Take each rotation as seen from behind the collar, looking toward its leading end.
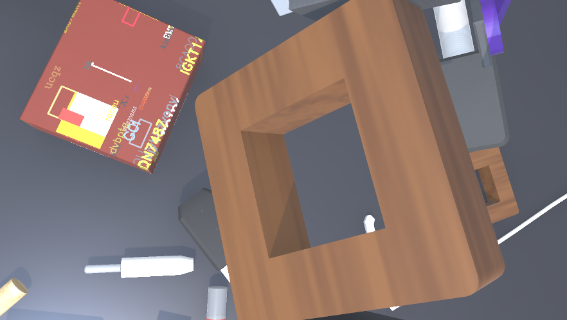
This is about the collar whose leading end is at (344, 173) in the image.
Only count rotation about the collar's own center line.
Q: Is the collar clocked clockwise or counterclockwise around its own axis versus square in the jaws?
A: Counterclockwise

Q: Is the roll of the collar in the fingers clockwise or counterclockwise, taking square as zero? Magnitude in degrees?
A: Counterclockwise, 18.2°
